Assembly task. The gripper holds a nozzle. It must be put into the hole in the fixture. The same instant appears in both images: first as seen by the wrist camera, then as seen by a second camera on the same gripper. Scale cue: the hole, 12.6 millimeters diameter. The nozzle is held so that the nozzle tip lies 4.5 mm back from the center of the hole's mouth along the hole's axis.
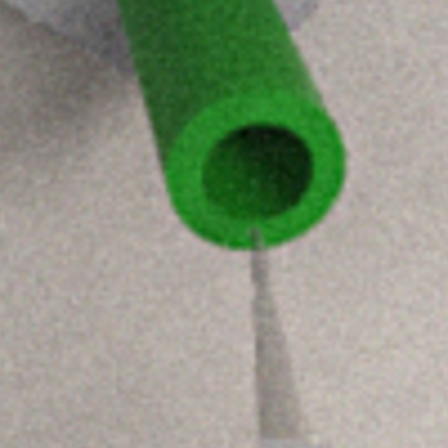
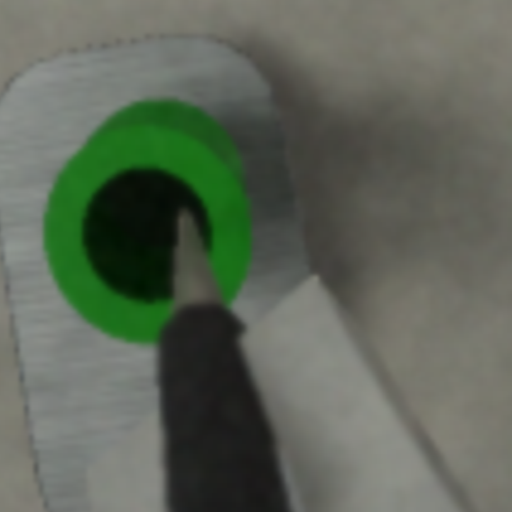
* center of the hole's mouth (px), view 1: (258, 173)
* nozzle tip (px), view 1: (254, 229)
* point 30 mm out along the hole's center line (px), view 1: (318, 331)
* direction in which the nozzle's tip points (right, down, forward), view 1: [-0.17, -0.45, 0.88]
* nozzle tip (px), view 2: (185, 215)
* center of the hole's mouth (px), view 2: (146, 234)
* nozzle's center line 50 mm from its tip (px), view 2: (209, 377)
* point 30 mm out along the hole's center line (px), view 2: (133, 277)
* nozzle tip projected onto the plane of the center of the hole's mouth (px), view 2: (186, 210)
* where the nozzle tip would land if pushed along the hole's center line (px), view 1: (246, 207)
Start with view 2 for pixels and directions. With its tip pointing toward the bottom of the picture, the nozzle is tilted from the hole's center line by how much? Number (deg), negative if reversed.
-6
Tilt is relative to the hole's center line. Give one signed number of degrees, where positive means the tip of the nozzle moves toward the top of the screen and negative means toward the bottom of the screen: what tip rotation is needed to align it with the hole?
-6
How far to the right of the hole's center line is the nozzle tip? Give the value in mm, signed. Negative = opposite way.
3.9
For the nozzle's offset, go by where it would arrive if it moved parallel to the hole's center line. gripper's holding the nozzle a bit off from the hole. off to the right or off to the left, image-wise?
to the right
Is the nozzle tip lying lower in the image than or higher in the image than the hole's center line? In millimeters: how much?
higher, 2.2 mm
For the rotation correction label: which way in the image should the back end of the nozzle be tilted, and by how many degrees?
Left, 3°
